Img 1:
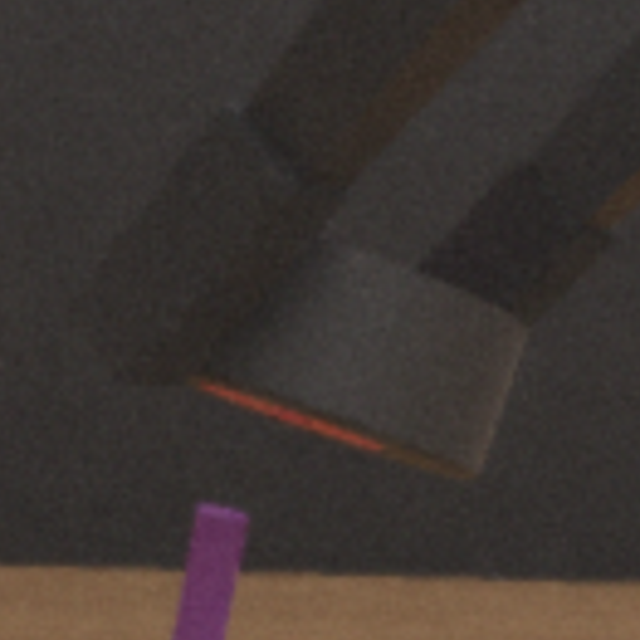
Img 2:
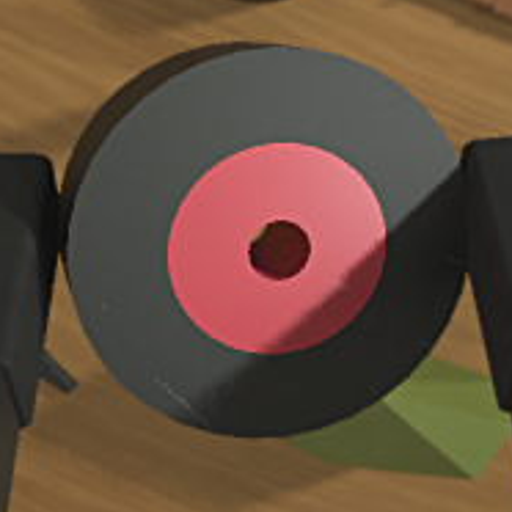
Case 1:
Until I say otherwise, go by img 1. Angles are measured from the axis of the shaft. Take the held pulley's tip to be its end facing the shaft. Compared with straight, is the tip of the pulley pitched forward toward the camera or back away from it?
The tip is pitched forward toward the camera.
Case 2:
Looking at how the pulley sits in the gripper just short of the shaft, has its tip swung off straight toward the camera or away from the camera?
Its tip has swung 11° toward the camera.
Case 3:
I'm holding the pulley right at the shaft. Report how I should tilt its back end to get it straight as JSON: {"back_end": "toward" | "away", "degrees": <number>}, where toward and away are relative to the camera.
{"back_end": "toward", "degrees": 11}
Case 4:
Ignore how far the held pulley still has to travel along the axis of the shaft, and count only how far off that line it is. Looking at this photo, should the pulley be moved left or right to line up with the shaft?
It should be moved left.
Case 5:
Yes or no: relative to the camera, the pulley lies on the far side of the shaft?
No
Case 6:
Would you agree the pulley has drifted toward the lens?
Yes
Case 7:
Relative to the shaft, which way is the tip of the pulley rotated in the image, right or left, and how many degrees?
Left, 8 degrees
